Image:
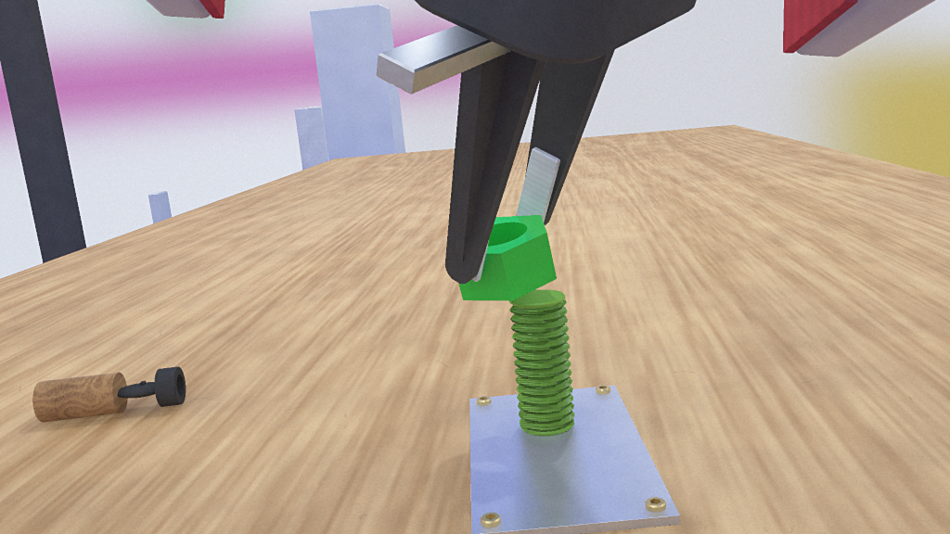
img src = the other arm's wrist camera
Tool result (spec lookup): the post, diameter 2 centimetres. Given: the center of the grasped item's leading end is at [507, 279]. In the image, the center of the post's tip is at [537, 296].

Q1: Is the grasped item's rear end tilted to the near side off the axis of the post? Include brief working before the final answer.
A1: Bottom at [507, 279]
10 mm back along its center line: [501, 253]
If it were straight, that would be at [505, 251]
The difference has a component of 1.0 px to the near side
At about 0.59 px/mm, that's 1.0 / 0.59 = 1.7 mm
Its rear end leans asin(1.7 / 10) = 10° that way, so its bottom points to the far side
Answer: Yes
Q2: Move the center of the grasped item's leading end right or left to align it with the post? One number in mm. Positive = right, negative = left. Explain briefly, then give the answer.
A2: Bottom at [507, 279], post at [537, 296]
Gap along the axis ≈ 6.2 mm
Pushed straight on, it lands at [509, 297]
Its miss has a component of 27.9 px left
Scale that way ≈ 2.92 px/mm
Offset = 27.9 / 2.92 = 9.6 mm
Answer: 9.6
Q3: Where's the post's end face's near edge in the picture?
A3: [538, 303]
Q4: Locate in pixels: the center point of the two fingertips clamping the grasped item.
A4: [497, 250]
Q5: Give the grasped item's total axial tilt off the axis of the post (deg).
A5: 12°
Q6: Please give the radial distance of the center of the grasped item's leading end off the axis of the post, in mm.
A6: 9.8 mm
